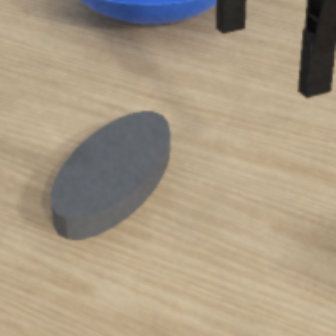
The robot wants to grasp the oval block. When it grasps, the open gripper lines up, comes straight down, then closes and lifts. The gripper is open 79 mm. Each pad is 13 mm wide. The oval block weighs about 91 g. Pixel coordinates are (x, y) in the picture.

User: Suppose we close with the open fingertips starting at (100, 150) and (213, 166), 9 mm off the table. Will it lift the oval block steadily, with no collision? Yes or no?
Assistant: No
